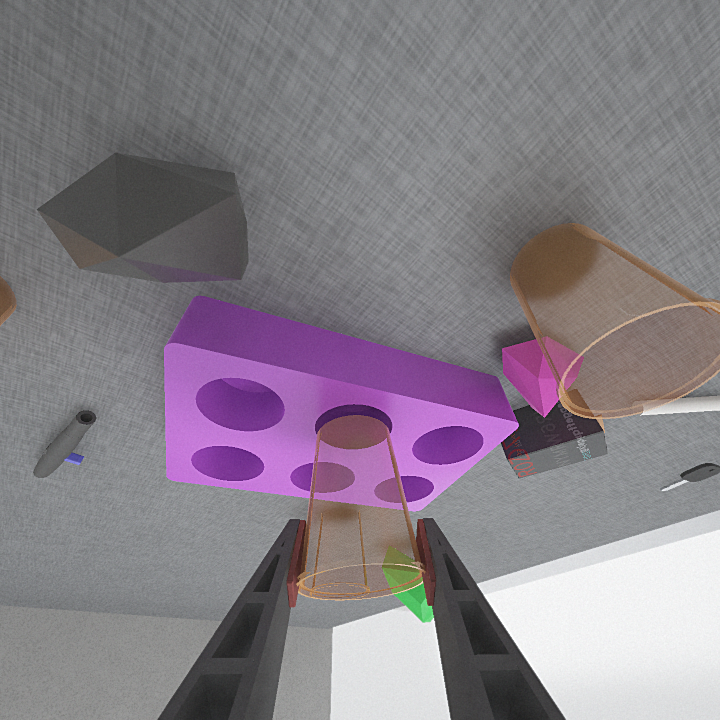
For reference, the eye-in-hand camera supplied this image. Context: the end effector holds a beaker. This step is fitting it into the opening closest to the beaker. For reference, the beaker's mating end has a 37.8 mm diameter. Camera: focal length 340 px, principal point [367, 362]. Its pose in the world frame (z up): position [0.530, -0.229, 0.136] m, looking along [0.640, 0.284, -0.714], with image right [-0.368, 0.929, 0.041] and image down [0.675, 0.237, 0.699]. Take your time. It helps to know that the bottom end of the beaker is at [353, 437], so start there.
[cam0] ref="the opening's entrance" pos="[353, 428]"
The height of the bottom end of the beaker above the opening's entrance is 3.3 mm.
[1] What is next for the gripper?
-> Swing the beaker's tail end 2° left, pivoting on its leading end. Shift the beaker 3.0 mm toward the camera. Then push it straight in.

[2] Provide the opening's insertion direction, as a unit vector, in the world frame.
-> [0.00, 0.00, -1.00]

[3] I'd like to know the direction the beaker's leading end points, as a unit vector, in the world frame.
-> [0.01, -0.04, -1.00]

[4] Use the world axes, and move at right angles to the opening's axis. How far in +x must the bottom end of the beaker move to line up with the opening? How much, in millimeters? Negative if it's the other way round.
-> -2.9

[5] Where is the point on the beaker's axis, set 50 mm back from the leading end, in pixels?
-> [359, 540]

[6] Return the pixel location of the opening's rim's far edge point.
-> [354, 449]

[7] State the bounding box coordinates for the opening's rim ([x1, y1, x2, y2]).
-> [315, 404, 392, 449]

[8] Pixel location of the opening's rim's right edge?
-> [392, 427]

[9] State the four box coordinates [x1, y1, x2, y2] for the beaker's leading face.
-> [316, 415, 389, 456]

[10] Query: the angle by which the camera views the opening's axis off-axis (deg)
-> 55°

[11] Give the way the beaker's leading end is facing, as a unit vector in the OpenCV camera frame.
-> [-0.08, -0.70, 0.71]

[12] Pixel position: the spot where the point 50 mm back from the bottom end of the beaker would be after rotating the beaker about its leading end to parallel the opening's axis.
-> [354, 540]

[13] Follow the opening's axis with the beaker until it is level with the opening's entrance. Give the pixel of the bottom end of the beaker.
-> [353, 431]

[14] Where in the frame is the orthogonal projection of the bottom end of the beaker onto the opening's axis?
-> [353, 434]
